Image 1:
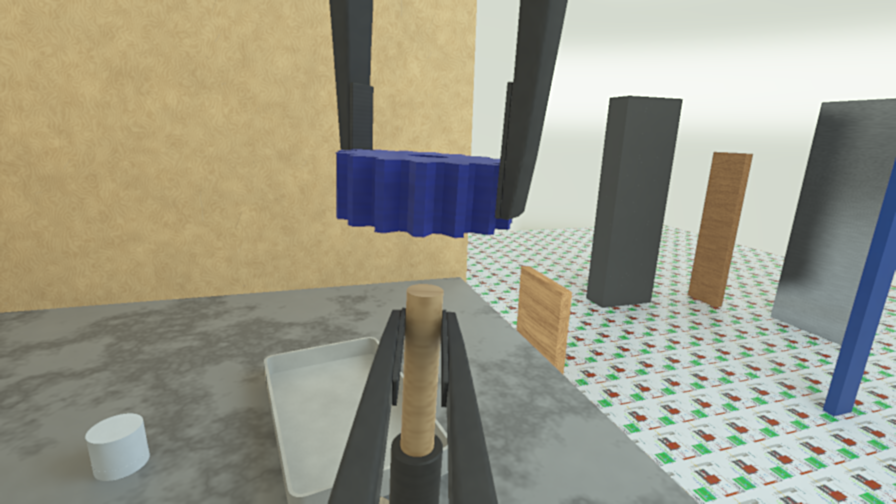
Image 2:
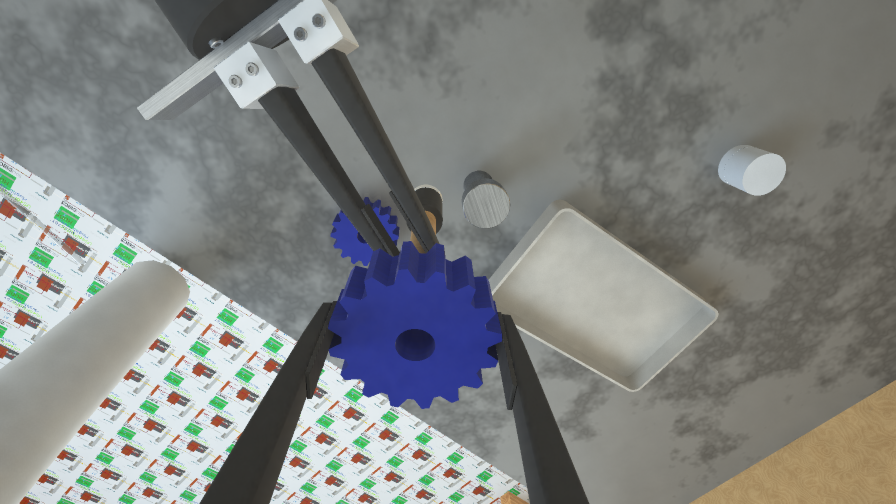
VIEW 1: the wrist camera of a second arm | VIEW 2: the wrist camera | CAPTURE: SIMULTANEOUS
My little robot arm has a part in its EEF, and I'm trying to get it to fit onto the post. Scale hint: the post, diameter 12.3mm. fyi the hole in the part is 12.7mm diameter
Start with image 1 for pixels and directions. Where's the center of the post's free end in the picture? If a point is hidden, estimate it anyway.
(425,290)
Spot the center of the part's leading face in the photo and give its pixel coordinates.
(425,217)
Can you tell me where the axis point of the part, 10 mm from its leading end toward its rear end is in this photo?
(426,185)
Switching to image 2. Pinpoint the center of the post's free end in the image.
(420,279)
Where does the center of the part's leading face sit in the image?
(417,311)
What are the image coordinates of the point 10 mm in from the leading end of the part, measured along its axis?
(416,328)
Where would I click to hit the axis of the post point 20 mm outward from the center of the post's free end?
(418,307)
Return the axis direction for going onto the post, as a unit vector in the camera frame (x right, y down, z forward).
[-0.02, -0.45, 0.89]
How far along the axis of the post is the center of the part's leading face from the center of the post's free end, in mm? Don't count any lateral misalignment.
25 mm
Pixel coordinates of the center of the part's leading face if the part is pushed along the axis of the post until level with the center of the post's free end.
(420,275)
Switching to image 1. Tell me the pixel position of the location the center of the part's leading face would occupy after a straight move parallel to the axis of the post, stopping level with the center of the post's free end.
(421,291)
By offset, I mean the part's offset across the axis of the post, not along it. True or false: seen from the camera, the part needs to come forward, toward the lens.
False
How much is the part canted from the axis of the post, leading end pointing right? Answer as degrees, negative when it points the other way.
0
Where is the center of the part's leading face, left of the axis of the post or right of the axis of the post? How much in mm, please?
1 mm left
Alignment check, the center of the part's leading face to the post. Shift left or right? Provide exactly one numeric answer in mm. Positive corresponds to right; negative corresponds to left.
1
